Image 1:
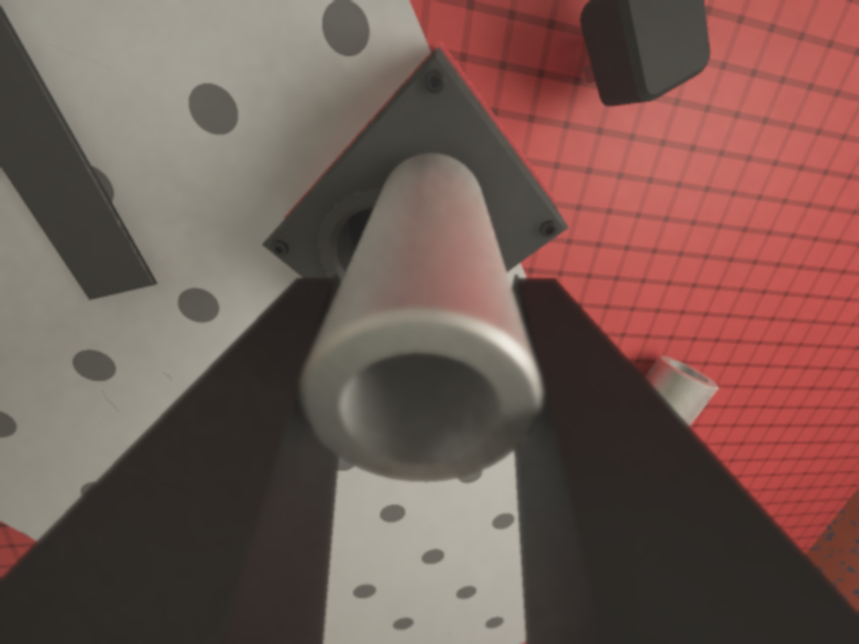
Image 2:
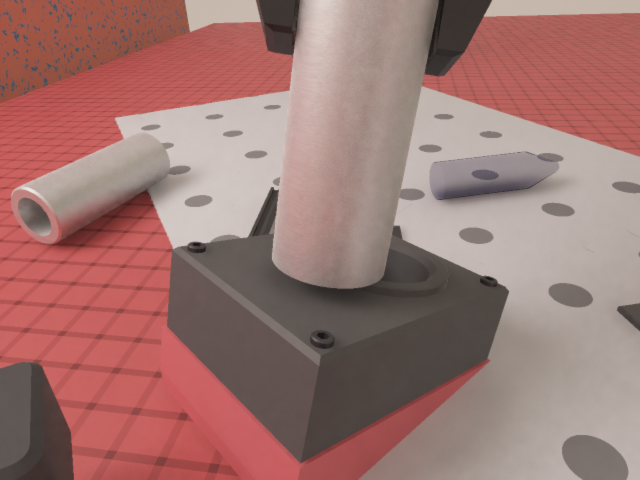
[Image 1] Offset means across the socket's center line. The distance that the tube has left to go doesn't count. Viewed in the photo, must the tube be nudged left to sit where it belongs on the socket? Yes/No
Yes
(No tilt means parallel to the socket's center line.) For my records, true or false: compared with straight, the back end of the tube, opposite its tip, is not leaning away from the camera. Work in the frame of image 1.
True
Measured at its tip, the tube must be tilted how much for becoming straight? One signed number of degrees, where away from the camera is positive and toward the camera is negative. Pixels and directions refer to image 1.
-2°
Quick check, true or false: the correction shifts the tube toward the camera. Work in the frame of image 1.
False
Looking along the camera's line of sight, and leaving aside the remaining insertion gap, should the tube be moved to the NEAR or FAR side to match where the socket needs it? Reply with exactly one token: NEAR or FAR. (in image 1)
FAR
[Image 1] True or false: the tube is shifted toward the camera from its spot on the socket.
True
